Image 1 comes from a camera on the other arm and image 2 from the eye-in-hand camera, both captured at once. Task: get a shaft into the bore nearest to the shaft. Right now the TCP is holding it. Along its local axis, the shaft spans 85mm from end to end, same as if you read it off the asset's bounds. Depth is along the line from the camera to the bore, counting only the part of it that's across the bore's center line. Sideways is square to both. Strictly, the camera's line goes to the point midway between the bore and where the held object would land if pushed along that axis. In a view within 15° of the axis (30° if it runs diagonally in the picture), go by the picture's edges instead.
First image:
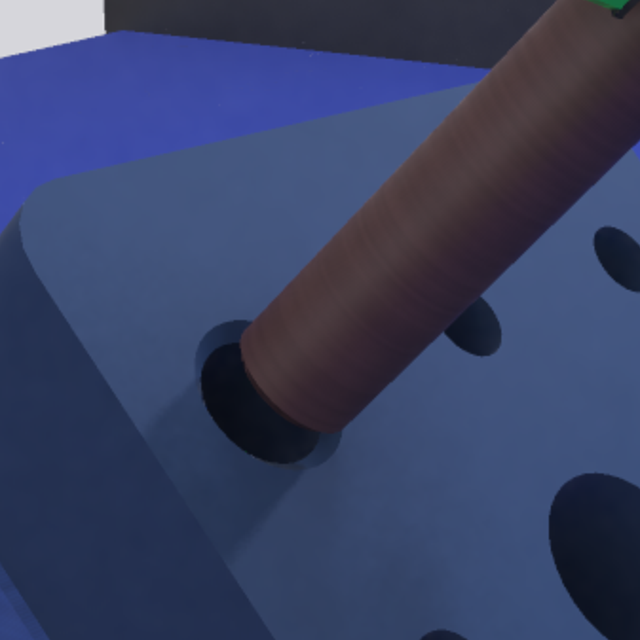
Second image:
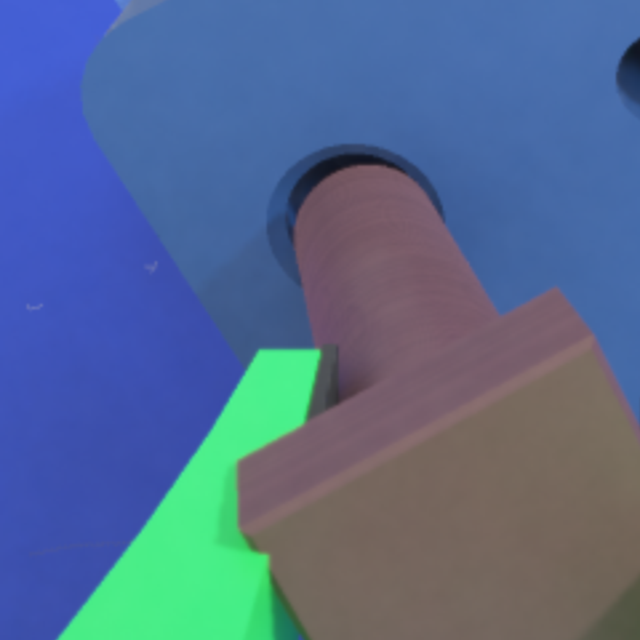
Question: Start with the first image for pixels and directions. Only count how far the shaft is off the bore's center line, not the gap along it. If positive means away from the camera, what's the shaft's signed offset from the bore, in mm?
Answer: +1 mm
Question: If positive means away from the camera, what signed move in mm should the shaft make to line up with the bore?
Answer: -1 mm
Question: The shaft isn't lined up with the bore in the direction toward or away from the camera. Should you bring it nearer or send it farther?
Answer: Nearer
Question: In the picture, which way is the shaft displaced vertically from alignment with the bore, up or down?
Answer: Down
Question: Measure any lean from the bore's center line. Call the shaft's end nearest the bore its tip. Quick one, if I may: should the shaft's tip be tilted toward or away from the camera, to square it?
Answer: Away
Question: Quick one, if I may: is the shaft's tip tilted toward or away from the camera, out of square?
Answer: Toward
